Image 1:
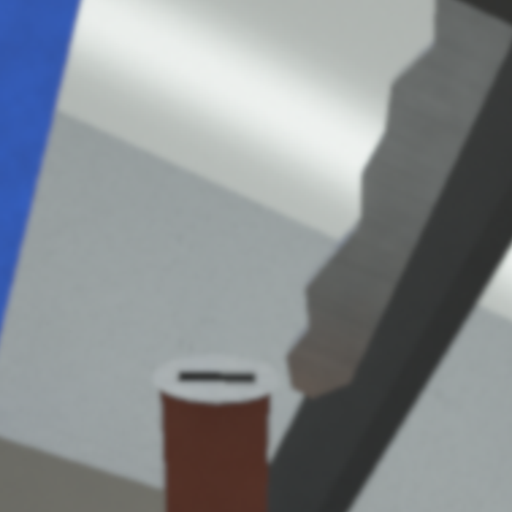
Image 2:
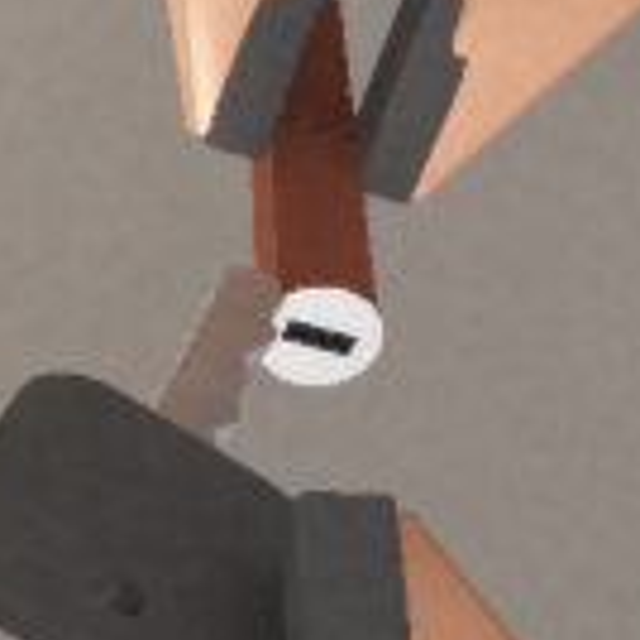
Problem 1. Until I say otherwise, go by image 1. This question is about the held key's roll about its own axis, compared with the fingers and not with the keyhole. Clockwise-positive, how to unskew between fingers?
-27°
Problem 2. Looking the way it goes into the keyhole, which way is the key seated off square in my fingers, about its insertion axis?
Clockwise
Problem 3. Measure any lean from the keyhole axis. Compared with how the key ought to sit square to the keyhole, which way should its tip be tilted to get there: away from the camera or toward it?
Toward it
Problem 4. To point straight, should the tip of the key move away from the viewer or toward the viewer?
toward
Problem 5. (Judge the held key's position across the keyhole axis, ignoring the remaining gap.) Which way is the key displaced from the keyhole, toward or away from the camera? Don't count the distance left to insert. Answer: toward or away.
toward
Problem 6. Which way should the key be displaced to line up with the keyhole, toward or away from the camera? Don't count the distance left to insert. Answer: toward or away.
away
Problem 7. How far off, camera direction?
5.7 mm too close to the camera.
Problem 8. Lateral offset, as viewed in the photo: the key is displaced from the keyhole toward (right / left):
Right
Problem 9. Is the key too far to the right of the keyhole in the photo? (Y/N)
Y
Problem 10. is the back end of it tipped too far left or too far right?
right
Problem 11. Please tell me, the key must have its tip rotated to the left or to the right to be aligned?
To the right.
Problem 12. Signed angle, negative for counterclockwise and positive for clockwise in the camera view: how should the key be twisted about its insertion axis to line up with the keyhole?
-8°
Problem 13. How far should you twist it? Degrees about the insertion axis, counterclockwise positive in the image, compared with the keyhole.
+8
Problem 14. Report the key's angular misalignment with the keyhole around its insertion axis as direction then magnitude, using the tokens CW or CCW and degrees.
CW 8
